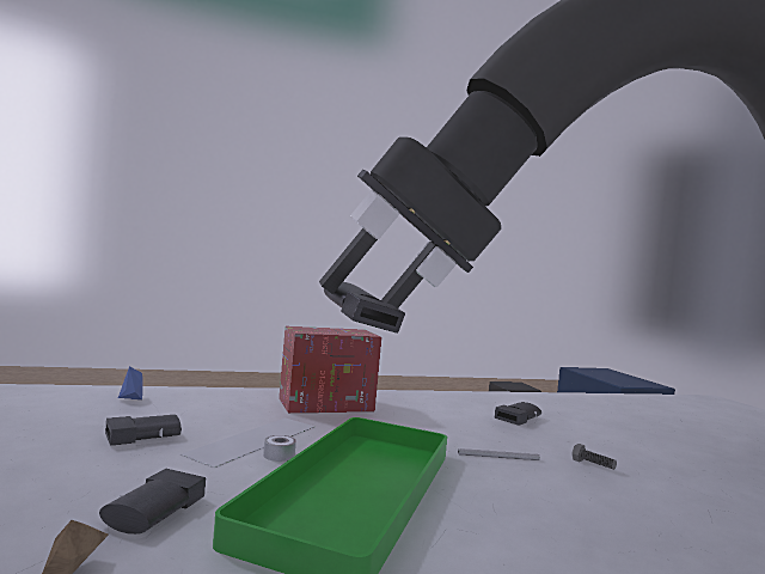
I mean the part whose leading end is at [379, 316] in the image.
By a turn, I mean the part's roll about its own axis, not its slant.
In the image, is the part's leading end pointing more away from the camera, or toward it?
Toward

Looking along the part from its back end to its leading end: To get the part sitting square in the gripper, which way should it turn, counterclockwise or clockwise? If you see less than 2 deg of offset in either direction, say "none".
Counterclockwise

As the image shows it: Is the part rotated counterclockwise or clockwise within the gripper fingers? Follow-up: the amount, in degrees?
Counterclockwise, 17 deg

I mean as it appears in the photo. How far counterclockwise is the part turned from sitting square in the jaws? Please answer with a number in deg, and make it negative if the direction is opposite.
17

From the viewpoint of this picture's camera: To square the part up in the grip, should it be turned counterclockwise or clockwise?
Clockwise
